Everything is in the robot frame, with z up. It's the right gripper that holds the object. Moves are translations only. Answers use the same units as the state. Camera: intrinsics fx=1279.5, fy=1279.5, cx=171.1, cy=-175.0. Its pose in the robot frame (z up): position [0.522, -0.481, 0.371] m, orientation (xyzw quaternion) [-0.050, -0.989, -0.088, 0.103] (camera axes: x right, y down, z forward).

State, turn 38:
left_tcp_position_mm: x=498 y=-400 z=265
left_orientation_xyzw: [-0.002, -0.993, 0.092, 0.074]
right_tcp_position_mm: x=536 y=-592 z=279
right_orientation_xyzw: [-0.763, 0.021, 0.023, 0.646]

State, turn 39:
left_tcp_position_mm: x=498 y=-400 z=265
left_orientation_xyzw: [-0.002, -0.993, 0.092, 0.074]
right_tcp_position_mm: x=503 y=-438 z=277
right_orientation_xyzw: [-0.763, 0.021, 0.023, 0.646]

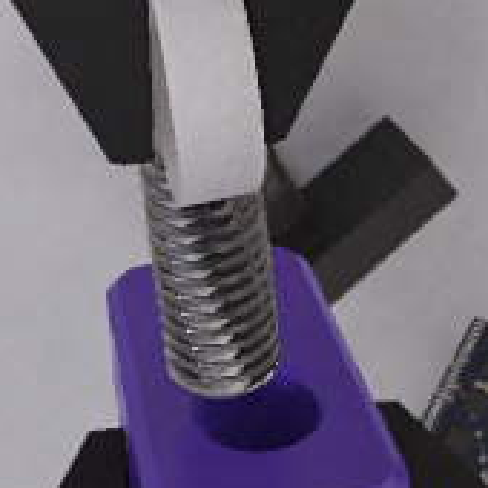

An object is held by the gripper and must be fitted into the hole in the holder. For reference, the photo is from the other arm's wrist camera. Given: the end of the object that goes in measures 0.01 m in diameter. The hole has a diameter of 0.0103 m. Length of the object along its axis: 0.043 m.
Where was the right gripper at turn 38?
x=536 y=-592 z=279
